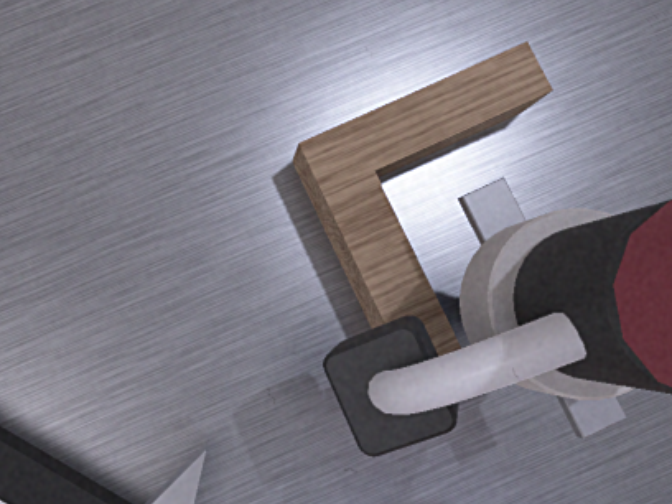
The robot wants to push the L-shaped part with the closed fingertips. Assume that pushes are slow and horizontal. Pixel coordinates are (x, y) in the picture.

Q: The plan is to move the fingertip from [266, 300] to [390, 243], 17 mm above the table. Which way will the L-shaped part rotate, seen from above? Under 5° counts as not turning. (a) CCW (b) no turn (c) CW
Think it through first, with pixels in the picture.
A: In the picture, it goes mostly right.
The center of mass is at [402, 191].
The push's line passes below the center of mass.
Pushing right, below the center of mass, turns it counterclockwise.
Answer: a
